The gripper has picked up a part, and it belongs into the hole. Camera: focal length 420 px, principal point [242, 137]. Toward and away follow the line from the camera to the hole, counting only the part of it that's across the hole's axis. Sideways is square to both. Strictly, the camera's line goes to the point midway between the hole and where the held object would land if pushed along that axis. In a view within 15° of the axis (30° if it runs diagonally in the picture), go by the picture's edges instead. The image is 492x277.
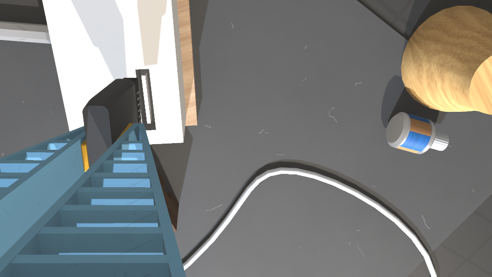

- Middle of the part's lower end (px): [134, 111]
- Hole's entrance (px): [146, 100]
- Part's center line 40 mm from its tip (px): [107, 145]
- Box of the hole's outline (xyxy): [135, 68, 156, 130]
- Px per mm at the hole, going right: 2.2
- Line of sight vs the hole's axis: 21°
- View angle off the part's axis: 21°
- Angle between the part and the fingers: 0°
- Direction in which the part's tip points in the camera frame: [-0.01, -0.34, 0.94]
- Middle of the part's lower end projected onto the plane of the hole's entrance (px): [139, 98]

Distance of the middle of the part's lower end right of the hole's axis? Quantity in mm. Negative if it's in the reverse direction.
-3.1

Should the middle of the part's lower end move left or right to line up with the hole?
Right

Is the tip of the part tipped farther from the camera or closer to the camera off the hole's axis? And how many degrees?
Farther, 2°

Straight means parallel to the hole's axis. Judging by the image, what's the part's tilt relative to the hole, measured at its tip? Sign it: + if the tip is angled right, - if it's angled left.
6°

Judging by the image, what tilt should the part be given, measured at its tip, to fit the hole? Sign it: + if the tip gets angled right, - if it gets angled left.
-6°
